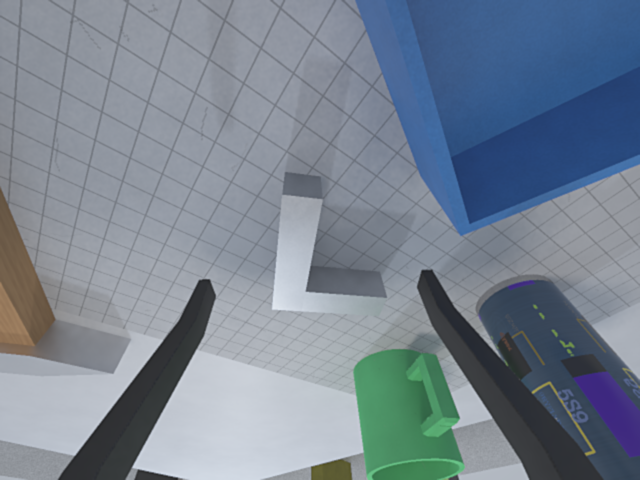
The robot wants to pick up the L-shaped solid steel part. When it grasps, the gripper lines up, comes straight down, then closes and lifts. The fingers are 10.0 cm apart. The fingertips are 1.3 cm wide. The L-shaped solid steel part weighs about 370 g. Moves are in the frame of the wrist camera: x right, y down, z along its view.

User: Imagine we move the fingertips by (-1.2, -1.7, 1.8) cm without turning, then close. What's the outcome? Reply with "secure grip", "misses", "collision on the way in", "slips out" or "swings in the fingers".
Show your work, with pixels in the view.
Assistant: Open fingertips: (203, 252) and (386, 244)
Their height above the table: 0.9 cm
Way in: clear.
The fingers overlap it by 1.3 cm from their tips.
Width at the pads: 1.9 cm
Once gripped, the pads press on it head-on.
Weight: about 370 g
Center of mass: (314, 266), 1.6 cm horizontally from the middle of where it's gripped
The pads can hold that.
Answer: secure grip

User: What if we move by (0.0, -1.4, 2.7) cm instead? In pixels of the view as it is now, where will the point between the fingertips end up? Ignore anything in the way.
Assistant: (317, 252)

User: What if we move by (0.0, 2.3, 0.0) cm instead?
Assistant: (316, 331)
